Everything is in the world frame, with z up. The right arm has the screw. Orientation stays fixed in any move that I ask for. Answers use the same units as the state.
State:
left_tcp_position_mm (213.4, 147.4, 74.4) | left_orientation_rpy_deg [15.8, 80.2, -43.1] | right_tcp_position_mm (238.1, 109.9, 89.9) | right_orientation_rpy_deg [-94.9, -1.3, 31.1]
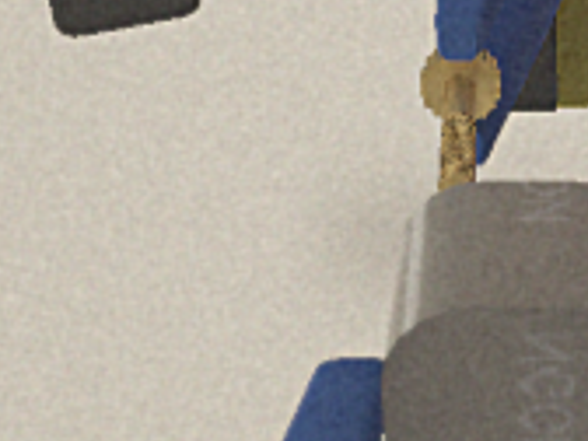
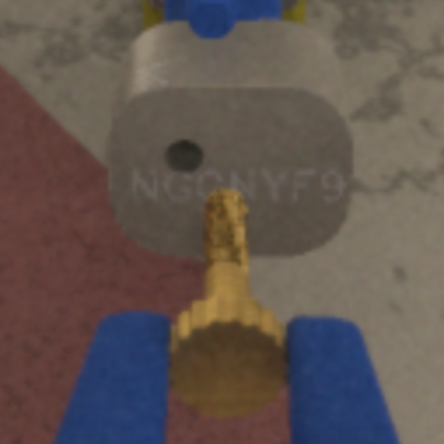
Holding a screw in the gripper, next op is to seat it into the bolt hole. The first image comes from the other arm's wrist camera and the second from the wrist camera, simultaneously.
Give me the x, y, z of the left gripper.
(213.4, 147.4, 74.4)

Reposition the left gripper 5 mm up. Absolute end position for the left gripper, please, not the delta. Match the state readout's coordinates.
(213.4, 147.4, 79.4)

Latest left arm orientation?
[15.8, 80.2, -43.1]
